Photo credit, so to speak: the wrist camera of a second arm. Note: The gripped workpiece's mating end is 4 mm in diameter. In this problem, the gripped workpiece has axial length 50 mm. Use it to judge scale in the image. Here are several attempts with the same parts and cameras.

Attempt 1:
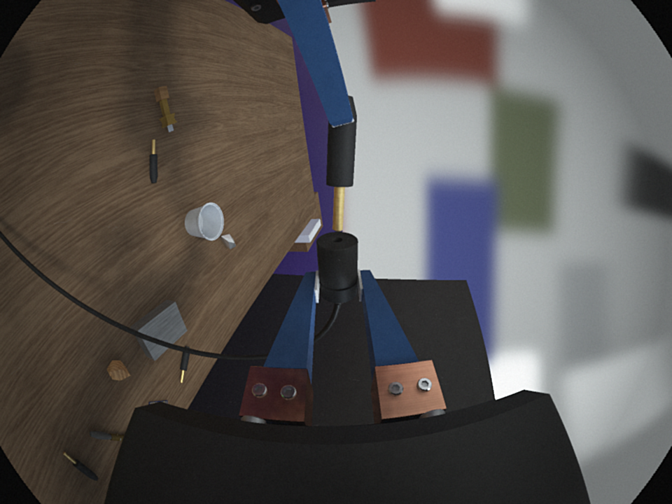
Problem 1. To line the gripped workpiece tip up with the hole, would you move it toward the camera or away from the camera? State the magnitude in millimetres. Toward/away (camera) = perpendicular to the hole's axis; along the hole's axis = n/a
4.8 mm away
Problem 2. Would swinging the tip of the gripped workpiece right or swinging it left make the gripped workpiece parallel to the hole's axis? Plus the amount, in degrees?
4° right
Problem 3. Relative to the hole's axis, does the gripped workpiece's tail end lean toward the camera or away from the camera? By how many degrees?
2° away
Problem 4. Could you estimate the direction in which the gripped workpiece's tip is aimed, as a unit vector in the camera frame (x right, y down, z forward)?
[-0.04, 0.89, 0.45]

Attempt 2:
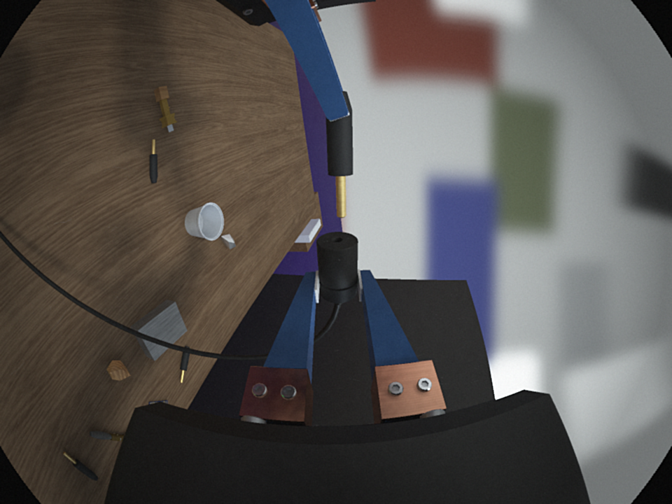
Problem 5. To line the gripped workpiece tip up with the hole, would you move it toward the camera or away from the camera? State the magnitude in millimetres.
3.3 mm toward
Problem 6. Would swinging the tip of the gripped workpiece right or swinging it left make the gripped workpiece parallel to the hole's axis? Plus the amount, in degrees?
0°
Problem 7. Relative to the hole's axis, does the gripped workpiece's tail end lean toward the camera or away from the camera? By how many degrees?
0°
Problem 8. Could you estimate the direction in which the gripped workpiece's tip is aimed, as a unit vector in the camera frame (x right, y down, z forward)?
[0.03, 0.88, 0.48]

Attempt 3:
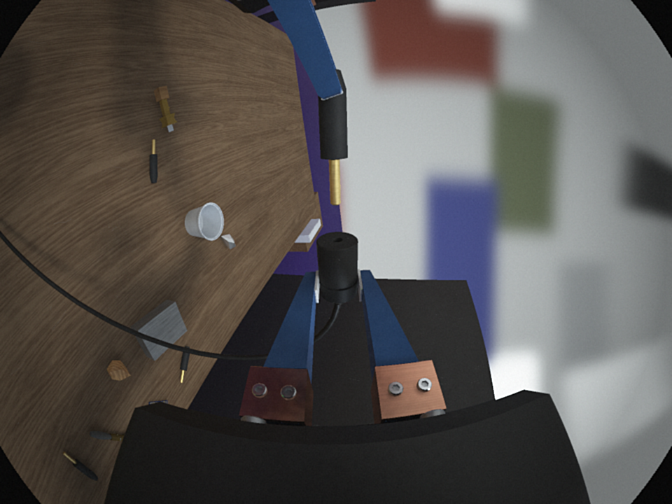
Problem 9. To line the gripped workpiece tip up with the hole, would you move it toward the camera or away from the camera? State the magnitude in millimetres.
2.2 mm away
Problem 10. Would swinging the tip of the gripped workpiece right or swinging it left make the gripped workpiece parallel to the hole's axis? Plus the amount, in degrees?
0°
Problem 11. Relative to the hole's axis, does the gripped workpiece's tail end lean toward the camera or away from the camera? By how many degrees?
0°
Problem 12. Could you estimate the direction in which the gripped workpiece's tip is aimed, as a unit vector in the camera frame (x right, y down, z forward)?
[0.03, 0.87, 0.49]

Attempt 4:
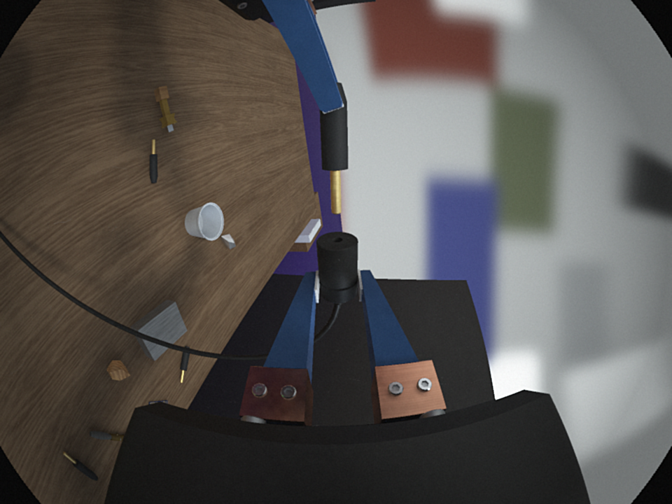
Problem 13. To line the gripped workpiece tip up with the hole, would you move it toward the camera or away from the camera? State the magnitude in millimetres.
0.0 mm
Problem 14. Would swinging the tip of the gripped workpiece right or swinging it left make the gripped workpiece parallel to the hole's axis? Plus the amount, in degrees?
0°
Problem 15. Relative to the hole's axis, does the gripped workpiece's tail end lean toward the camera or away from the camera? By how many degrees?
0°
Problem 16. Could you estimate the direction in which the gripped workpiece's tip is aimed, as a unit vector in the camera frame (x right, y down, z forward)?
[0.03, 0.88, 0.48]

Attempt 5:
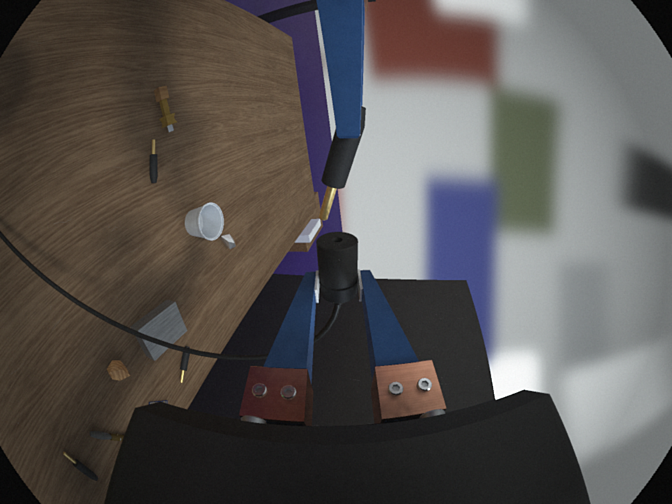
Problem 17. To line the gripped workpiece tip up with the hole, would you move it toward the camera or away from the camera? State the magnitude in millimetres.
8.8 mm toward
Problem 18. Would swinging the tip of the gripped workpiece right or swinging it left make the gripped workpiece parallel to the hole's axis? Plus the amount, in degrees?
16° right
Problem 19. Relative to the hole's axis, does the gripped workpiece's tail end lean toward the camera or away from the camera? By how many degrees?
13° toward
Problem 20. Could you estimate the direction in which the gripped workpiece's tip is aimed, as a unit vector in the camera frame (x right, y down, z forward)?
[-0.26, 0.72, 0.64]

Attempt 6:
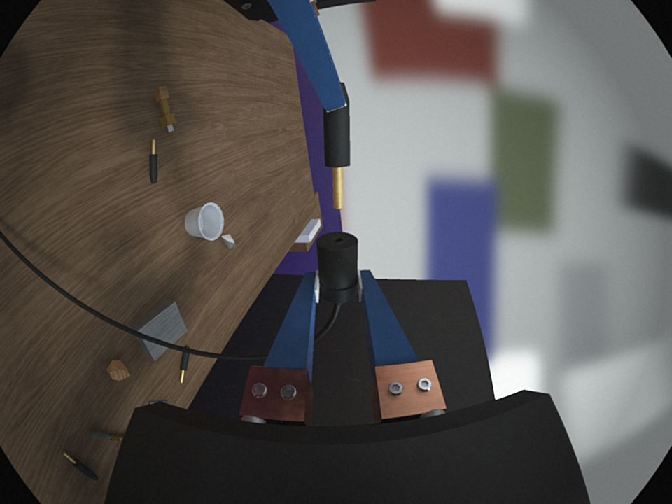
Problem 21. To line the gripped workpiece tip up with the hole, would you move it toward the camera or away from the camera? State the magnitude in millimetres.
3.5 mm toward
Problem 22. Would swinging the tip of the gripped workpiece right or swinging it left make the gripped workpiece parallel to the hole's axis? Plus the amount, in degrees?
0°
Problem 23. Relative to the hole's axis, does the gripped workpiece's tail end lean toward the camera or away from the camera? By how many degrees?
0°
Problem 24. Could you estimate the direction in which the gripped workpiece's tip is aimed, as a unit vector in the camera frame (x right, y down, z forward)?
[0.02, 0.87, 0.48]

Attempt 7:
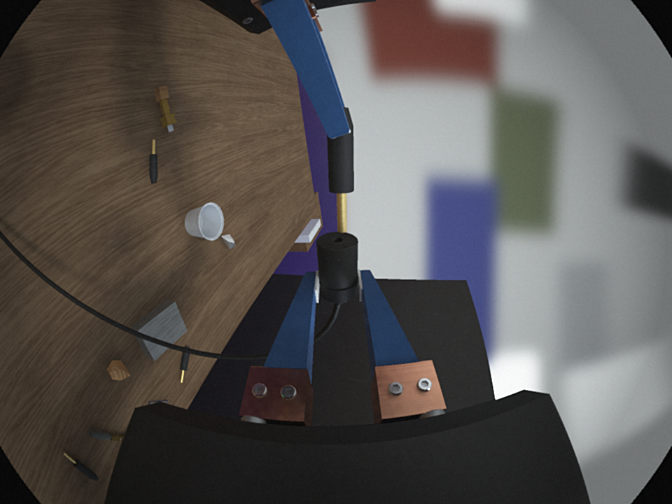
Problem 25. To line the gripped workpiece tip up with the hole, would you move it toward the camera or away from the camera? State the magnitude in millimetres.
2.1 mm toward
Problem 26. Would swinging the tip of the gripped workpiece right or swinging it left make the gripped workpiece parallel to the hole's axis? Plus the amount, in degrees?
0°
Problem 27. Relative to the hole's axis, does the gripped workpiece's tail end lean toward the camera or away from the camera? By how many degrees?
0°
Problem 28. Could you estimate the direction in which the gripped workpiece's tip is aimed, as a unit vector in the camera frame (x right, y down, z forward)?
[0.03, 0.88, 0.48]

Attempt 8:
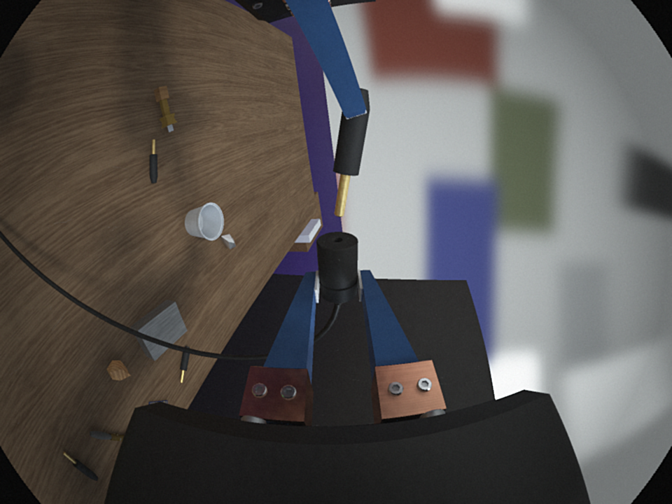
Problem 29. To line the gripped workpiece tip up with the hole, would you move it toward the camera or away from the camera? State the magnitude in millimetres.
1.1 mm toward
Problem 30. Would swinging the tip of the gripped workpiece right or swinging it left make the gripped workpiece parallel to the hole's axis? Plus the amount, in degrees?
10° right
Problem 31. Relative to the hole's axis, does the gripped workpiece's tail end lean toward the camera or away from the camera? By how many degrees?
1° toward
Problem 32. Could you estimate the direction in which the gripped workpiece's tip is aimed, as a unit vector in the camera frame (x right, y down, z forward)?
[-0.14, 0.85, 0.50]
